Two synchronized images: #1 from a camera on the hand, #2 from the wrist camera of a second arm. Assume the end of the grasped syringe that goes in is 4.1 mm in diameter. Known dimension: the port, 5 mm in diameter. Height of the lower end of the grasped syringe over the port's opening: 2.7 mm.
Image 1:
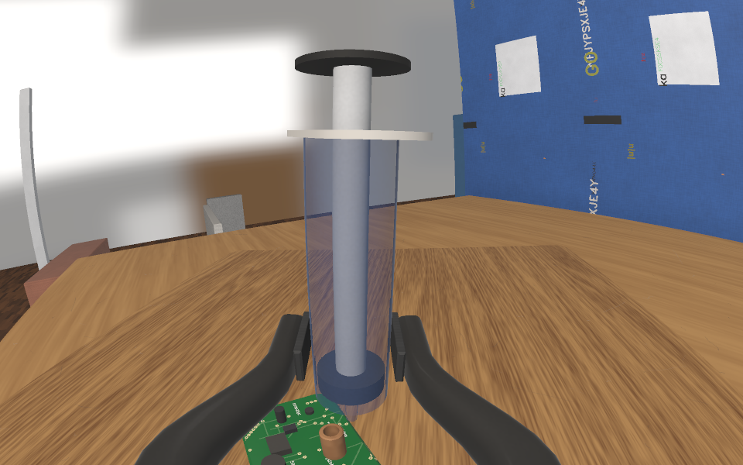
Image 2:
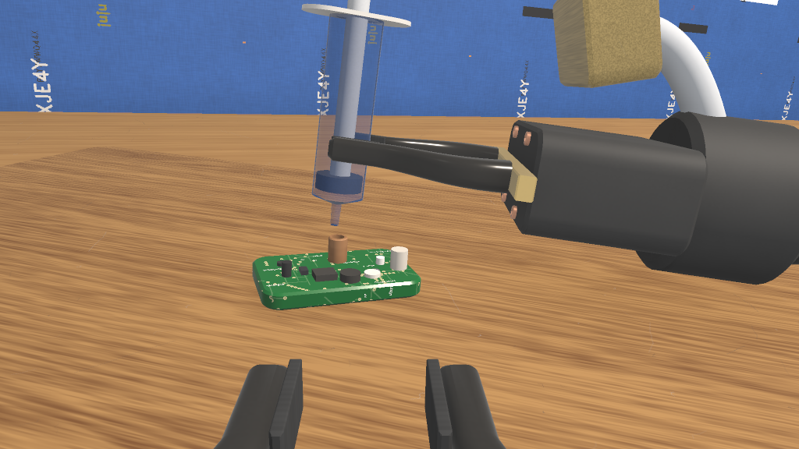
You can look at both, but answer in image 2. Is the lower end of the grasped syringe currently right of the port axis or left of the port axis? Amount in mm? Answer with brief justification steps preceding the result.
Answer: Leading end at (334, 224), port at (338, 236)
Gap along the axis ≈ 2.7 mm
Pushed straight in, it lands at (334, 231)
Its miss has a component of 4.3 px left
Scale that way ≈ 2.49 px/mm
Offset = 4.3 / 2.49 = 1.7 mm
Answer: 1.7 mm left
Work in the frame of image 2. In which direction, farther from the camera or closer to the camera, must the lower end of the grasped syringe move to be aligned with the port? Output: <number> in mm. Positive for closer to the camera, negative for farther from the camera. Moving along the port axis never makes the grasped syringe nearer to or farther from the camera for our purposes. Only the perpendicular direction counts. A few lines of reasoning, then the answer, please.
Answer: Image 2: leading end at (334, 224), port at (338, 236)
Image 1: leading end at (351, 418), port at (331, 430)
Let g be the gap along the axis, d the offset away from image 2's camera, and s the offset to the right in image 2
s ≈ -1.7 mm
In image 2 it looks 4.8 mm out along the axis: 0.95 g + 0.32 d = 4.8
In image 1 it looks 6.9 mm across the axis (right is positive): 1.0 d = 6.9
Solving: g = 2.7 mm, d = 6.9 mm
Answer: +6.9
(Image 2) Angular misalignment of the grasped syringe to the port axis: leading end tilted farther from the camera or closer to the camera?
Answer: closer
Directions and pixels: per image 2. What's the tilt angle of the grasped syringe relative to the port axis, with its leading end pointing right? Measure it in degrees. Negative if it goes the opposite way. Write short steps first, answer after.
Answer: Leading end at (334, 224)
50 mm back along its center line: (347, 101)
If it were straight, that would be at (338, 100)
The difference has a component of 9.7 px right
At about 2.61 px/mm, that's 9.7 / 2.61 = 3.7 mm
Its rear end leans asin(3.7 / 50) = 4° that way, so its leading end points left
Answer: -4
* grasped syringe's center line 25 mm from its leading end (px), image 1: (350, 355)
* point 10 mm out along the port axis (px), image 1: (327, 407)
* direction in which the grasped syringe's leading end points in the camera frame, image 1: [-0.02, 0.96, 0.29]
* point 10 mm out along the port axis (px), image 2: (338, 212)
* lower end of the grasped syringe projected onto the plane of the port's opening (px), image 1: (352, 424)
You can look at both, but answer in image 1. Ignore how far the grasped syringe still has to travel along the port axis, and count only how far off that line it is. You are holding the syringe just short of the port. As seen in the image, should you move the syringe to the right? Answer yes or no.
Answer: No
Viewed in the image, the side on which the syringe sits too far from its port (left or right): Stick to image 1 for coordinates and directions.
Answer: Right
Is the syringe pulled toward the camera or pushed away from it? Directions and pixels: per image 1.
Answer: pushed
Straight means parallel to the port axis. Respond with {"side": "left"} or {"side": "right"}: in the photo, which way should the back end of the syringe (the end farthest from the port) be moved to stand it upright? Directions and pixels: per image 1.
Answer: {"side": "left"}
